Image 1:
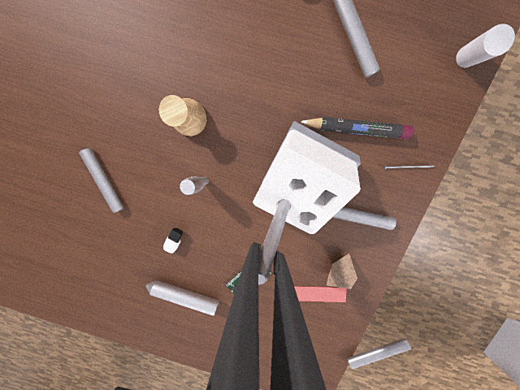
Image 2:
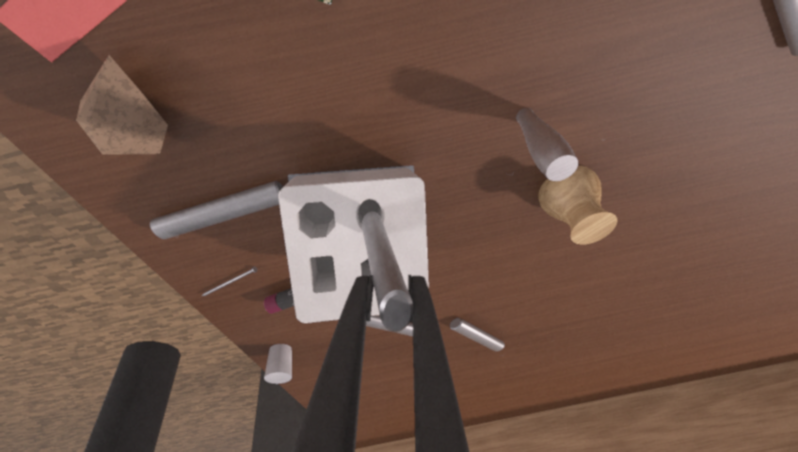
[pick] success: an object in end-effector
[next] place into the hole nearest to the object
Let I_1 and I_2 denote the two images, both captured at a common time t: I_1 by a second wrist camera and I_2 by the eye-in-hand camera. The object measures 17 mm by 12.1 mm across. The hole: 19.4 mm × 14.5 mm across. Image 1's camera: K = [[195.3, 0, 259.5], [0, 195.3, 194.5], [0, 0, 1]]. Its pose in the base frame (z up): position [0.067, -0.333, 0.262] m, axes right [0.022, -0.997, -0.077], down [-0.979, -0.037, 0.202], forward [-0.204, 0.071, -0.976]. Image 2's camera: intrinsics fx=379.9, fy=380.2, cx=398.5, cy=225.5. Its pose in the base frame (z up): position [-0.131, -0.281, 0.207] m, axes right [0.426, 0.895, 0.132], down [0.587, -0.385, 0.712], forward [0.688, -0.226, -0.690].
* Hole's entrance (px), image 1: (283, 206)
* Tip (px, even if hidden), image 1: (284, 204)
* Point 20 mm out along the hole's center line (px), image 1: (279, 218)
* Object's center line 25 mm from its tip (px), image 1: (279, 219)
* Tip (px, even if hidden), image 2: (372, 224)
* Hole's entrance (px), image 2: (370, 215)
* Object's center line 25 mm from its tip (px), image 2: (376, 241)
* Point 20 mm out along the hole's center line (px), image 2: (372, 224)
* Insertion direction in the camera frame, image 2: [-0.12, -0.27, 0.96]
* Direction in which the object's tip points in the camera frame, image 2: [-0.16, -0.33, 0.93]
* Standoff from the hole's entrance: 2 mm
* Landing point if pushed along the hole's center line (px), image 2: (371, 223)
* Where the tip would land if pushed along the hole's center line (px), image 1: (284, 203)
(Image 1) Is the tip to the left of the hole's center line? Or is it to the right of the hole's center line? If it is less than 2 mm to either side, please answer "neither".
neither
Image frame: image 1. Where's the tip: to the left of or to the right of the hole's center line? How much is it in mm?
Right, 1 mm
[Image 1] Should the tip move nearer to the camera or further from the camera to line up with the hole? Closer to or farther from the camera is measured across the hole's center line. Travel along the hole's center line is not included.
Further
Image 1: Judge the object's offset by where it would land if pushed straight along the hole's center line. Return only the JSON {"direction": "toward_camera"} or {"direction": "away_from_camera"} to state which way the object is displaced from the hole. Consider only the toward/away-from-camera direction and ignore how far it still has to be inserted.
{"direction": "toward_camera"}
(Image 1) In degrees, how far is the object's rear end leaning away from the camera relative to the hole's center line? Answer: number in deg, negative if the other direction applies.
-5
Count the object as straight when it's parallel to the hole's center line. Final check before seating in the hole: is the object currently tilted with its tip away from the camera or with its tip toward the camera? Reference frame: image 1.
It is tilted with its tip 5° away from the camera.
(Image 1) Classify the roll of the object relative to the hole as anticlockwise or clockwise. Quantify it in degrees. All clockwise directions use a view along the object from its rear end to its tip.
Clockwise, 3°
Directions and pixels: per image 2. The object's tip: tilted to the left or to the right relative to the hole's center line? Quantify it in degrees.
Left, 2°
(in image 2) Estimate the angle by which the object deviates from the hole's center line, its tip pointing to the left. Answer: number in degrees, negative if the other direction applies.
2
